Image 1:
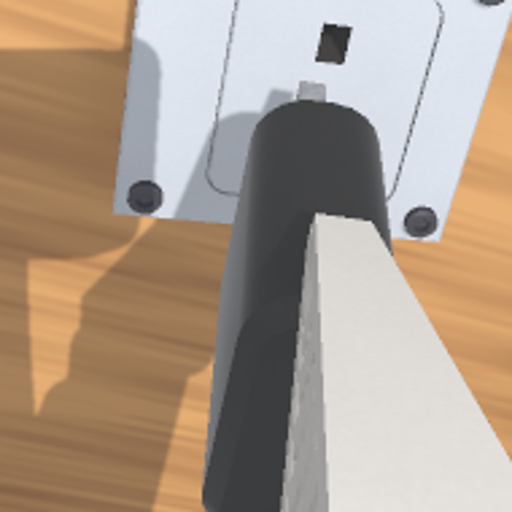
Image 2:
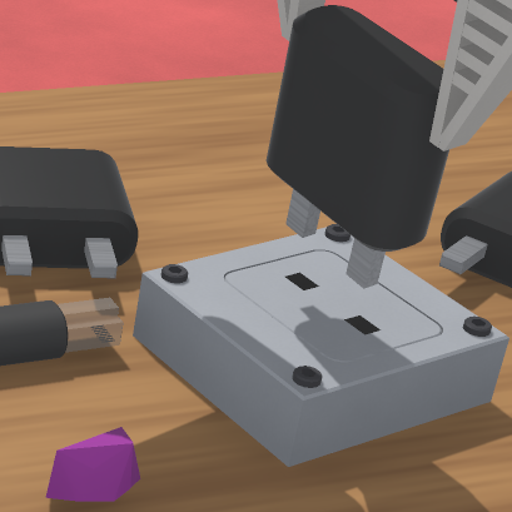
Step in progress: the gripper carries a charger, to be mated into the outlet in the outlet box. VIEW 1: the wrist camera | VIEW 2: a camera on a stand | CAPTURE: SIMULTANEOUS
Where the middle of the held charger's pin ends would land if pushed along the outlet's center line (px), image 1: (286, 104)
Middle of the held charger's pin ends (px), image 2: (330, 255)
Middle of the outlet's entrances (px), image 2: (331, 302)
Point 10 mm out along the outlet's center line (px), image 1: (328, 129)

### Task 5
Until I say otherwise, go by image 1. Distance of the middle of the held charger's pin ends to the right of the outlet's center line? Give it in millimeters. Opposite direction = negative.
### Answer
-6.1

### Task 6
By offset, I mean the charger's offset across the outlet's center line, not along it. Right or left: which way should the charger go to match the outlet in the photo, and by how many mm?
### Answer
Right, 6.1 mm
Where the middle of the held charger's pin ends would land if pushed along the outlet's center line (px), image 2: (317, 311)
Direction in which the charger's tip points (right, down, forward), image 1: [0.00, -0.55, 0.83]

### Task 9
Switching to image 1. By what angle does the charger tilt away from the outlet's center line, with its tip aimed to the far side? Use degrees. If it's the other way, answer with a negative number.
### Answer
-3

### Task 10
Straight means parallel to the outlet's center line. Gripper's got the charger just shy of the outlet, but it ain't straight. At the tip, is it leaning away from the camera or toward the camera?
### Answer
Toward

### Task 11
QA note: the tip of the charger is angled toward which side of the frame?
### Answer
Right

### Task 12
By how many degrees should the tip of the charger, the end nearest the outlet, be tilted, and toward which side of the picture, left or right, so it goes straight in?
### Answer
6° to the left
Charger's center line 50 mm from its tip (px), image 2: (373, 69)
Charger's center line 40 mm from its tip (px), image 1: (295, 343)
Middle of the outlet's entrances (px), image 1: (321, 99)
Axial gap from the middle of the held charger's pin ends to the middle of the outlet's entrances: 15.4 mm
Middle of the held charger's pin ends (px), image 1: (295, 152)

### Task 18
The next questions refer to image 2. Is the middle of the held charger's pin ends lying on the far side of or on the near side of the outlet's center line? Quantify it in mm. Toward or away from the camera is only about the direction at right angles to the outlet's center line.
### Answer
Near side, 5.4 mm

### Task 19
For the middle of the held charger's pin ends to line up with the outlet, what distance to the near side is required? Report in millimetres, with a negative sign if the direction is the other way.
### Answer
-5.4
